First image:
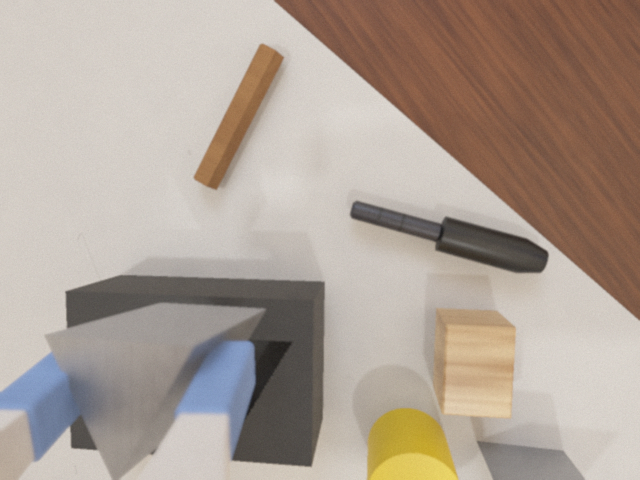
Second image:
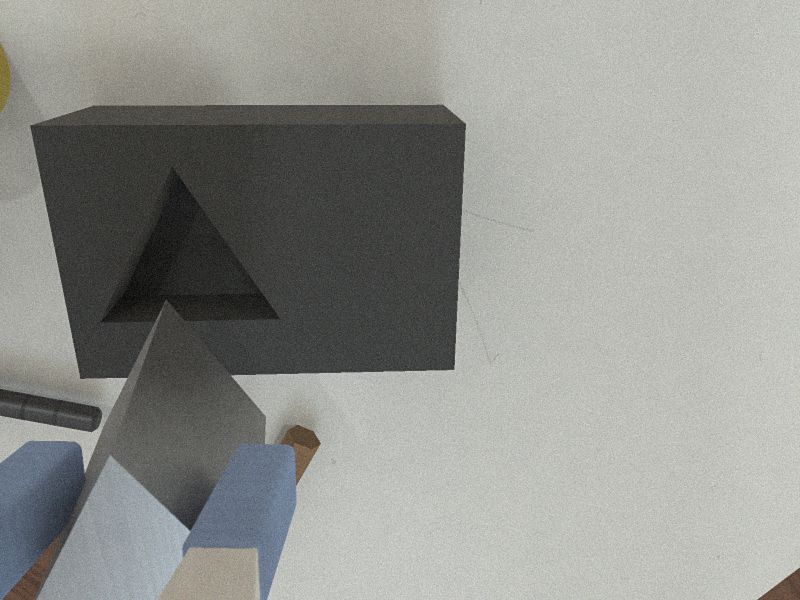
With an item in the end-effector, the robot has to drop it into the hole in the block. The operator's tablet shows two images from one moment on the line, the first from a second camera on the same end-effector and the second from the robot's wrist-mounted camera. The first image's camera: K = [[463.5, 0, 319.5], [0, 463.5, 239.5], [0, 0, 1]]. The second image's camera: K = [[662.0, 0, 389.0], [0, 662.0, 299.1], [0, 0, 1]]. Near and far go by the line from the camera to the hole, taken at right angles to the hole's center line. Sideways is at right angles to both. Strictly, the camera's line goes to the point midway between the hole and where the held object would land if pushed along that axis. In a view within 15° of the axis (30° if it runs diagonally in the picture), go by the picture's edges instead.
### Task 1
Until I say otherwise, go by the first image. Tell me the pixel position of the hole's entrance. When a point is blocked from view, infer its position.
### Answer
[234, 372]

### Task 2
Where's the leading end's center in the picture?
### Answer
[211, 338]

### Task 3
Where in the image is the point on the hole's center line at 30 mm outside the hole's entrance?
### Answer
[195, 420]

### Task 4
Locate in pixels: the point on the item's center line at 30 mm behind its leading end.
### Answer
[145, 372]

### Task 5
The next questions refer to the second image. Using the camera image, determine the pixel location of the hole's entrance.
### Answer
[185, 272]

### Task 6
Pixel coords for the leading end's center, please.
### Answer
[179, 384]

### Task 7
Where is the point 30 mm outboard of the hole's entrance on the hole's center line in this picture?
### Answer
[138, 342]

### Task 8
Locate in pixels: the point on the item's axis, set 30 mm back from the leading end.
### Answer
[148, 507]

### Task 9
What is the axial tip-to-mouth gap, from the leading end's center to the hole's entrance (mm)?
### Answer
16.0 mm

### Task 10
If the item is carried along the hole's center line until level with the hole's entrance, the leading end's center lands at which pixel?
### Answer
[198, 343]

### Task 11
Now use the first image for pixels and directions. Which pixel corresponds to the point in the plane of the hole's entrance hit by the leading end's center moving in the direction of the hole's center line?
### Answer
[230, 321]

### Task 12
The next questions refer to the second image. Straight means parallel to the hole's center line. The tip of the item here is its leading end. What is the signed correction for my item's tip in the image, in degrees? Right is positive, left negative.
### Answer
6°

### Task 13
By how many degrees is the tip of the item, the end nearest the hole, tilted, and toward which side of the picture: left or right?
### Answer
6° to the left

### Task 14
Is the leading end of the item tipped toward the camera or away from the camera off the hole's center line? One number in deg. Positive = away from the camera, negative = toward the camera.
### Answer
-1

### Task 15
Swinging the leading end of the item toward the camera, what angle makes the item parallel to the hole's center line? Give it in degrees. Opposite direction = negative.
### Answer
-1

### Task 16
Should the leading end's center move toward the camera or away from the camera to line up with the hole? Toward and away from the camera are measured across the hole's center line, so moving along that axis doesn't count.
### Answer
toward

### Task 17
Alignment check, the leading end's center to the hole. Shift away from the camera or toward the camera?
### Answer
toward

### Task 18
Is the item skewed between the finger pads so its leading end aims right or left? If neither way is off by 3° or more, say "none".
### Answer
left

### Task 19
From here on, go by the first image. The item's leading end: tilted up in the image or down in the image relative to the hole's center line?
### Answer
down
